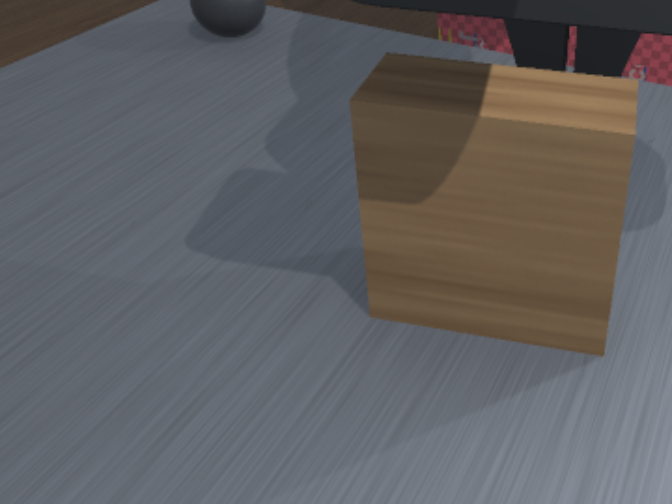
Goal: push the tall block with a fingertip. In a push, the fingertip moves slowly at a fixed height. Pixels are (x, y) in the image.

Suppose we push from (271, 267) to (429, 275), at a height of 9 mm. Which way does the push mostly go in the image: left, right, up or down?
right

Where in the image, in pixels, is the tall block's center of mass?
(496, 205)

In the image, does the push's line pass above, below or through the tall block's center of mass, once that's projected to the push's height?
Through it

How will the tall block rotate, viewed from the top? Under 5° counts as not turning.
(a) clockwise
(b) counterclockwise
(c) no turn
c
